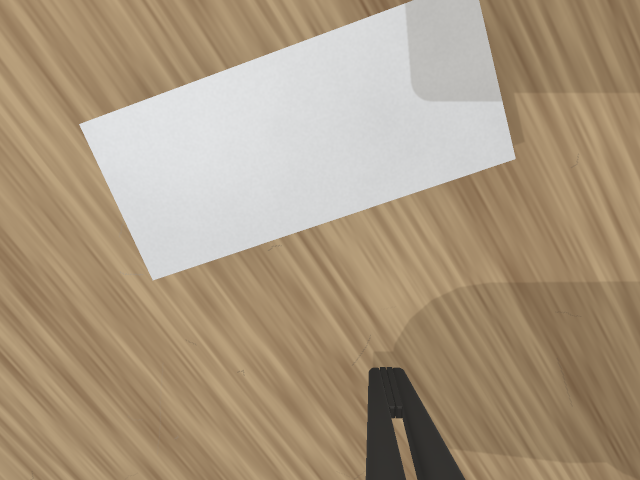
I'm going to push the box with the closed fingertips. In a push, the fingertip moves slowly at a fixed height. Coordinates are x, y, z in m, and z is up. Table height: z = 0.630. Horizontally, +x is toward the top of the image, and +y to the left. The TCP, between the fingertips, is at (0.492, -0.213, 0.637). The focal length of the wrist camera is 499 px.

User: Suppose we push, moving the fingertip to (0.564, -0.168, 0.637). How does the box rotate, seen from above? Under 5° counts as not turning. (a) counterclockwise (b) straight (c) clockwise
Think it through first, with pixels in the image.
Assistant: The push goes from (385, 372) to (229, 135).
In the image, it goes mostly up.
The center of mass is at (301, 136).
The push's line passes left of the center of mass.
Pushing up, left of the center of mass, turns it clockwise.
Answer: c

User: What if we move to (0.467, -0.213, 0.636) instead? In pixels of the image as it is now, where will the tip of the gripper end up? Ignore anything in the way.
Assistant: (382, 440)

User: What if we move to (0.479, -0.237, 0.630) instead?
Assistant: (456, 397)

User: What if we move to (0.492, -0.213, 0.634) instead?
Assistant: (384, 366)
